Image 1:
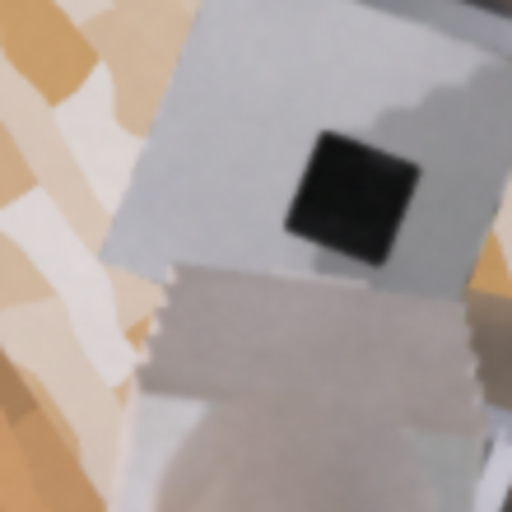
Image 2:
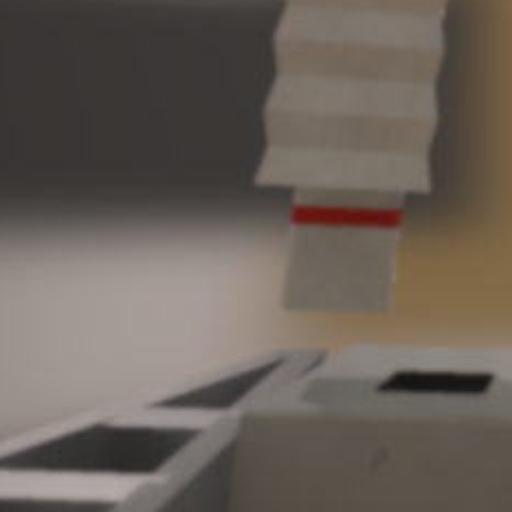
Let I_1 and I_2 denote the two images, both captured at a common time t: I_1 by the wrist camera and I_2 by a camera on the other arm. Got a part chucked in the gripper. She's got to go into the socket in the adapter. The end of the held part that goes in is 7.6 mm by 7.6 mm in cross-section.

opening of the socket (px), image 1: [352, 198]
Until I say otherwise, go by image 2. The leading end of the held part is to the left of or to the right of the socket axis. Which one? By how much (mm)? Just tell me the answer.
7.6 mm left
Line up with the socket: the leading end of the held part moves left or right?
right
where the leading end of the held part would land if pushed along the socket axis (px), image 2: [331, 379]
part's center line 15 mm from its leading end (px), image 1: [301, 408]
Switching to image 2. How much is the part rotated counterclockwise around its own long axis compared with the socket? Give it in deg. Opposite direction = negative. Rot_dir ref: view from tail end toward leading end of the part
11.7
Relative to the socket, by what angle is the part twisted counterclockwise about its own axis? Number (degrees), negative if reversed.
11.7
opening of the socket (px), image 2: [438, 381]
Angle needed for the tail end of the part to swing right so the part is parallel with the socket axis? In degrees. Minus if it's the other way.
-1.0
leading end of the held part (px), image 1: [307, 327]
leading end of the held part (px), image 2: [339, 301]
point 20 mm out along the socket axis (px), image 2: [457, 106]
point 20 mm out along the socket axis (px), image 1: [322, 283]
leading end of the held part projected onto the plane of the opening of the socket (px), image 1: [316, 303]
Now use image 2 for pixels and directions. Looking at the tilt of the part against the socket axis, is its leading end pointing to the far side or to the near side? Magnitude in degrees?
4.9° to the far side
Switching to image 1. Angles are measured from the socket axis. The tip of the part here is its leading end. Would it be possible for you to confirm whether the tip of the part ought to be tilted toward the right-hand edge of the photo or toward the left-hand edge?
It ought to be tilted toward the right-hand edge.
